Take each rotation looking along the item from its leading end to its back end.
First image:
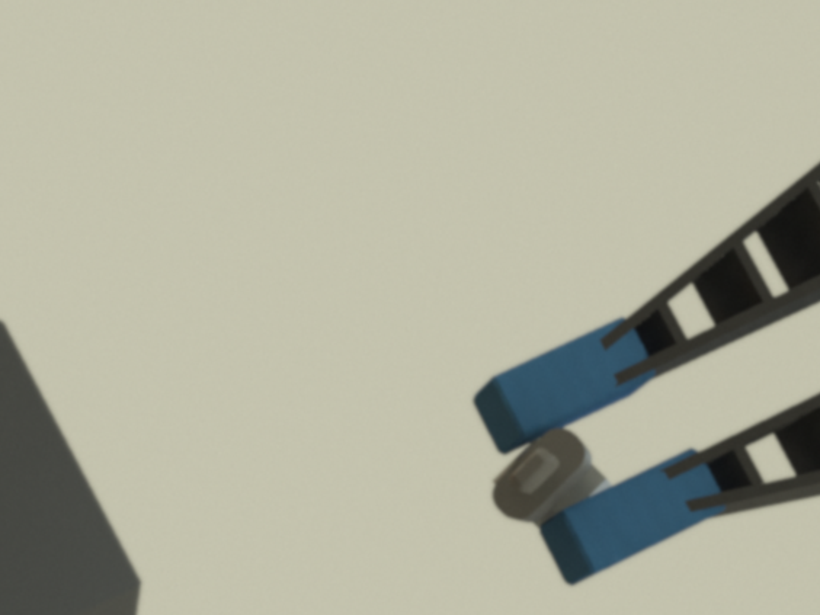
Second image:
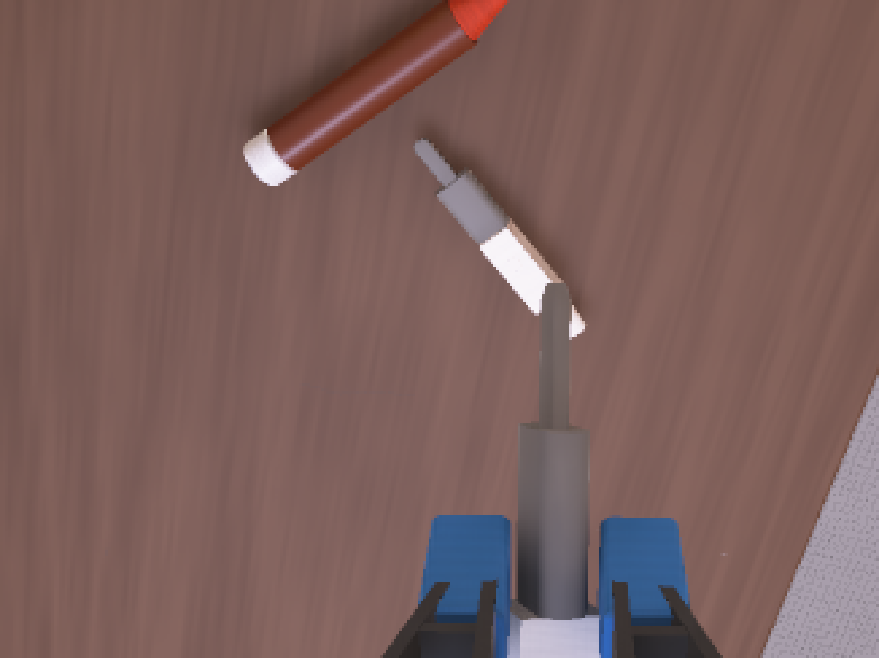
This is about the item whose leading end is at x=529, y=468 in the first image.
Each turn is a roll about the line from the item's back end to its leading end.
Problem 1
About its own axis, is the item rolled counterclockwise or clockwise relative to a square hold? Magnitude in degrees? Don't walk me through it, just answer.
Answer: Counterclockwise, 18°

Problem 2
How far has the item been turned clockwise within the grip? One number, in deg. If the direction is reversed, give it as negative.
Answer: -18

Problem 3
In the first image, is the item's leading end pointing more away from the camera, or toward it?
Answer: Toward
